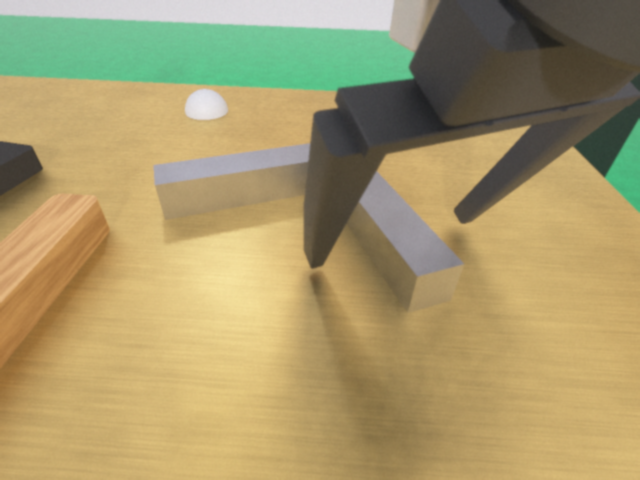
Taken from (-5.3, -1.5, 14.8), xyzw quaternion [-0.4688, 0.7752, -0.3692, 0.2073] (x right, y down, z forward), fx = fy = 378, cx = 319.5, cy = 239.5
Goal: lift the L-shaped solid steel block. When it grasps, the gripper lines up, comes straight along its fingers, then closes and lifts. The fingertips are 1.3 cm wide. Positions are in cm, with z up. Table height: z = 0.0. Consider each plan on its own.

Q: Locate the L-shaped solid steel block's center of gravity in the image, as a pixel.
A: (312, 195)

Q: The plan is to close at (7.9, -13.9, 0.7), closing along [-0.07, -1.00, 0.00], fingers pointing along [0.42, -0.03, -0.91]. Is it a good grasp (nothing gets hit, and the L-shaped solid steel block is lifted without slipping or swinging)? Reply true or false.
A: false

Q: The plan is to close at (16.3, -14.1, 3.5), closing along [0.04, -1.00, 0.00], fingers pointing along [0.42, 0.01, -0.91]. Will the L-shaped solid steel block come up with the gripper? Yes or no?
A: No
